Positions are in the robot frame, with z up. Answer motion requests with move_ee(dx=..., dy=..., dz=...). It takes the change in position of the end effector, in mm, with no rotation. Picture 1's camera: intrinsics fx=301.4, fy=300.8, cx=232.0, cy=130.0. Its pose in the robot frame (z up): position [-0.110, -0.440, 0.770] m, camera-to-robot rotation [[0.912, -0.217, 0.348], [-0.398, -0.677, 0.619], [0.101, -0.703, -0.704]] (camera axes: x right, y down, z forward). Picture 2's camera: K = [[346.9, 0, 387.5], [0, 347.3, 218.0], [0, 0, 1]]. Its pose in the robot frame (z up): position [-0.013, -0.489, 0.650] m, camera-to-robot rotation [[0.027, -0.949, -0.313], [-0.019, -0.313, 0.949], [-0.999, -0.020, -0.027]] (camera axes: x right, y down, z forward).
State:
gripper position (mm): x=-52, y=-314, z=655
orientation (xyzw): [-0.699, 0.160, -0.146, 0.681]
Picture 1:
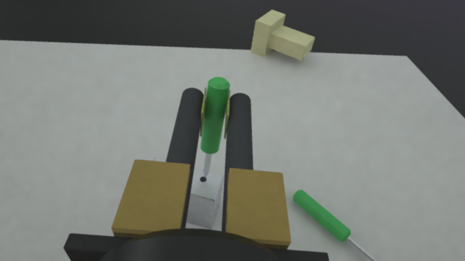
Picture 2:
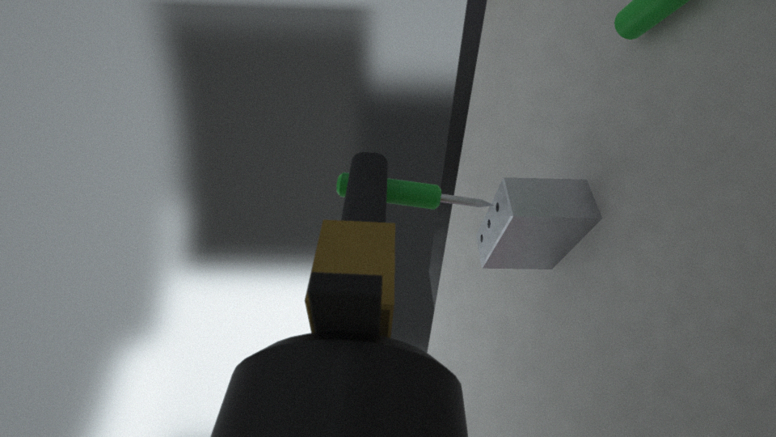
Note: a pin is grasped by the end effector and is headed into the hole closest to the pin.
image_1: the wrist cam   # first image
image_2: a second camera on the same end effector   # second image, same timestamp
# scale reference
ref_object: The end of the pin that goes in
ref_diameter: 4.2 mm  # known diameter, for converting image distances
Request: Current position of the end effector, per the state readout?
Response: x=-52, y=-314, z=655
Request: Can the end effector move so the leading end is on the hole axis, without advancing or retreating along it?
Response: move_ee(dx=-1, dy=1, dz=0)
